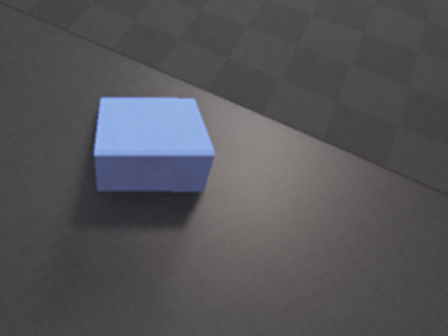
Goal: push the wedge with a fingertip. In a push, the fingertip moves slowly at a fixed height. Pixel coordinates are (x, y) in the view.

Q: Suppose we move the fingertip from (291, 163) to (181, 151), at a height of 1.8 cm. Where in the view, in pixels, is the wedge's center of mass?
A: (150, 143)

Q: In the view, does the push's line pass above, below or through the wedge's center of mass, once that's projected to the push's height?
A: Below it

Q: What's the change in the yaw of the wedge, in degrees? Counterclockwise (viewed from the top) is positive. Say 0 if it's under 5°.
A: -21
